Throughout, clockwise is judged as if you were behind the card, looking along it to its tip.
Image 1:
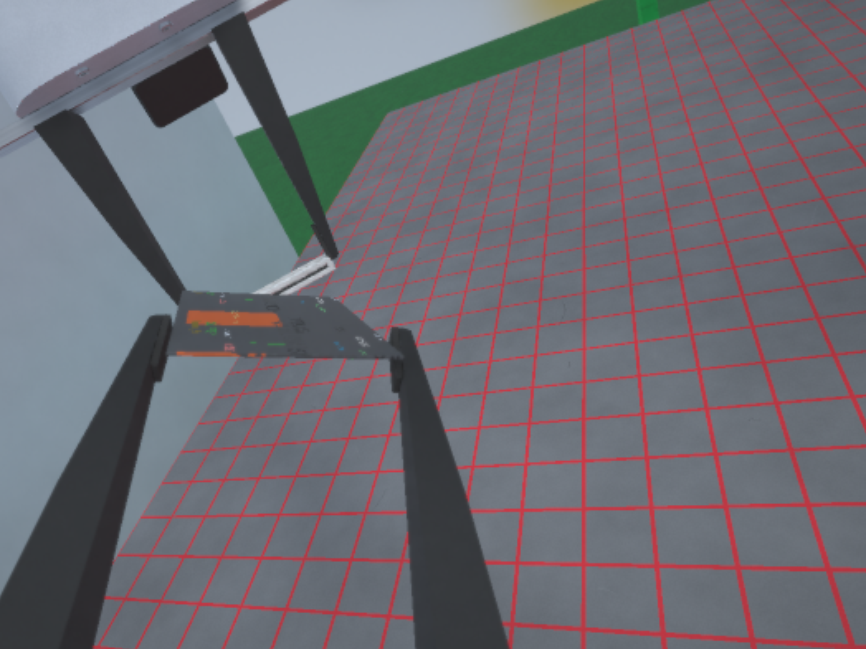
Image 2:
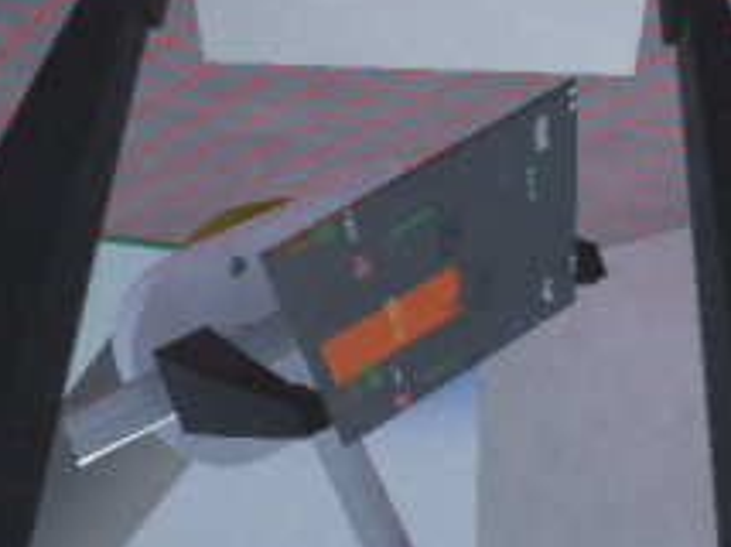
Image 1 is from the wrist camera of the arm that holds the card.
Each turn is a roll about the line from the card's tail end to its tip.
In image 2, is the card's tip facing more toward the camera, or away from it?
Toward
